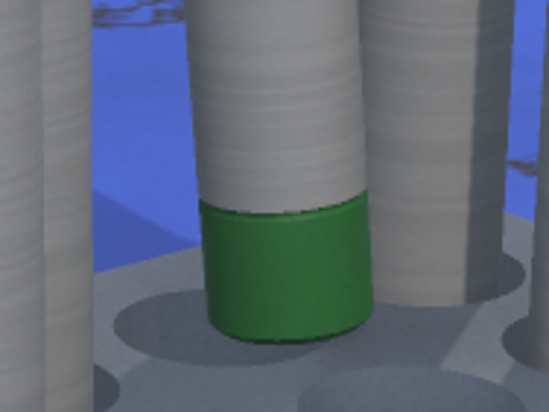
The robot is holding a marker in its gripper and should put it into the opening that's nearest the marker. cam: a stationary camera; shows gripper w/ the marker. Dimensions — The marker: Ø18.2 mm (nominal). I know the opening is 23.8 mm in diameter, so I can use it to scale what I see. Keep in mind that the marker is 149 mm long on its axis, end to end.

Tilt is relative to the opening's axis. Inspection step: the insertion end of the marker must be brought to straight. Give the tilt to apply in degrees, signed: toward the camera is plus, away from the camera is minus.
-2°

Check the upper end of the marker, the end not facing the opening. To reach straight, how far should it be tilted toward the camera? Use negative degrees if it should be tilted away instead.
2°

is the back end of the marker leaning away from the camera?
yes

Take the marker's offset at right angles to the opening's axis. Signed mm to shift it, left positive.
7.4 mm

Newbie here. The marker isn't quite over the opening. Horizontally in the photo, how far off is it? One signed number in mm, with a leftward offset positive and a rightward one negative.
-7.4 mm

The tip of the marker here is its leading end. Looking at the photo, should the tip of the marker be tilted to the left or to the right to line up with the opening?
To the left.

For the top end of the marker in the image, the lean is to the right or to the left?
left
